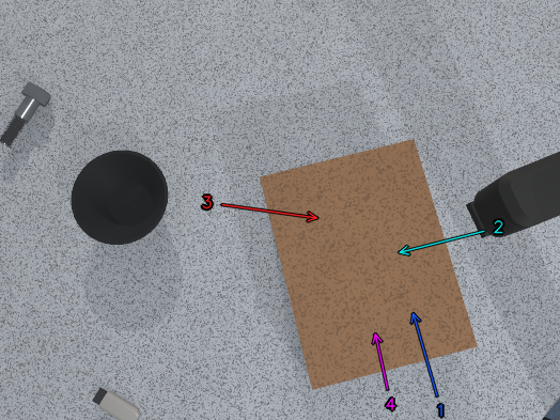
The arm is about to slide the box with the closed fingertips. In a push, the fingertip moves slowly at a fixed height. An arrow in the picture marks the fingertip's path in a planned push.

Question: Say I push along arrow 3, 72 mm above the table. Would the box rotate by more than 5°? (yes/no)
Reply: yes
